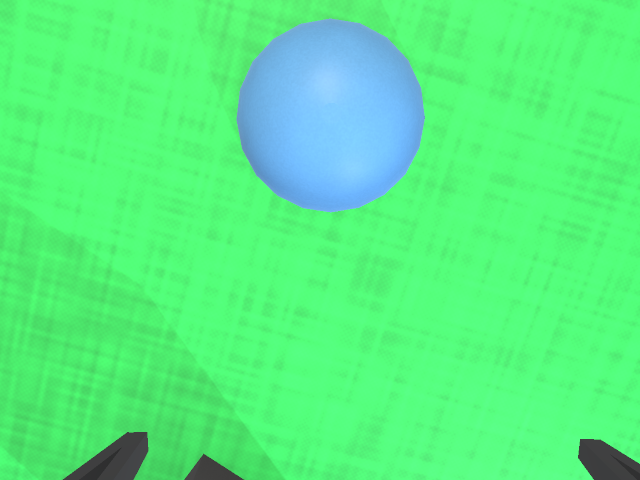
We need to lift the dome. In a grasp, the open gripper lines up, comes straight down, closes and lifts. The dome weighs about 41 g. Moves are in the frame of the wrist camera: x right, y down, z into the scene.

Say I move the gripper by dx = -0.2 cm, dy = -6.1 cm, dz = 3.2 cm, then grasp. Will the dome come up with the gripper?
No
